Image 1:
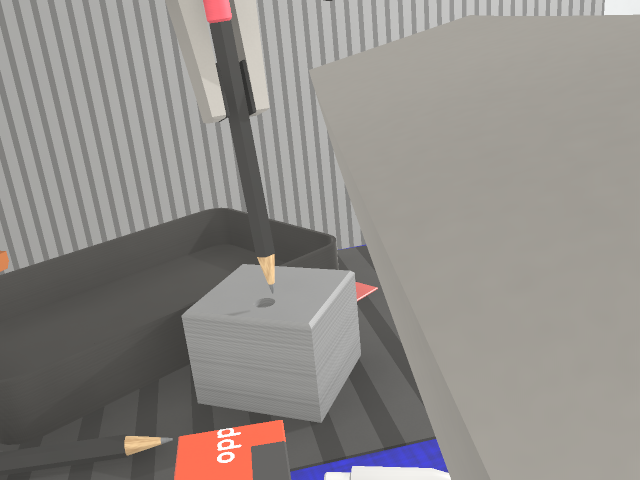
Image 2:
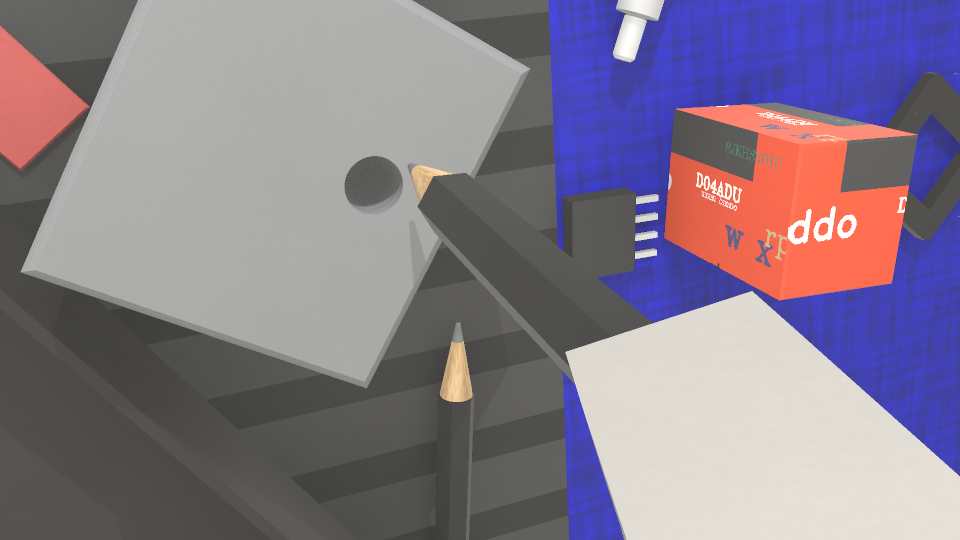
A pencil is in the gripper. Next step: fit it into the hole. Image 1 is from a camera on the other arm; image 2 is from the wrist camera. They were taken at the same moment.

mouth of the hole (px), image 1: (264, 302)
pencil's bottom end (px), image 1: (273, 292)
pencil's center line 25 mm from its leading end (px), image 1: (263, 243)
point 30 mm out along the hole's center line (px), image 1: (256, 244)
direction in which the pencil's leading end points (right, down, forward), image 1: [0.15, 0.92, 0.37]
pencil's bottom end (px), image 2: (410, 165)
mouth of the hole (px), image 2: (374, 185)
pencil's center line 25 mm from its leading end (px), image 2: (461, 213)
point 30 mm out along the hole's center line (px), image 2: (422, 234)
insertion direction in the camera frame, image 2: [-0.34, -0.32, 0.88]
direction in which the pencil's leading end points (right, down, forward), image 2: [-0.36, -0.37, 0.86]
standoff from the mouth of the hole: 6.6 mm
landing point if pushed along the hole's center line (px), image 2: (400, 157)
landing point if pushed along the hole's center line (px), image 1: (274, 305)

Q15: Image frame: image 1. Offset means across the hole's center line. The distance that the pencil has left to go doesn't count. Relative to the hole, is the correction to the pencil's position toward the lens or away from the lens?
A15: Away from the lens

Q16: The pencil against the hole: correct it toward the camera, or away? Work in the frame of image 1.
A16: away

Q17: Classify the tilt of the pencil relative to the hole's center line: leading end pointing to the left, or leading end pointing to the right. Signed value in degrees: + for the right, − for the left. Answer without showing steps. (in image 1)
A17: +3

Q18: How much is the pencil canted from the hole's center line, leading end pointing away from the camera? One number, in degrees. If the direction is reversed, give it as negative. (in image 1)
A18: +1
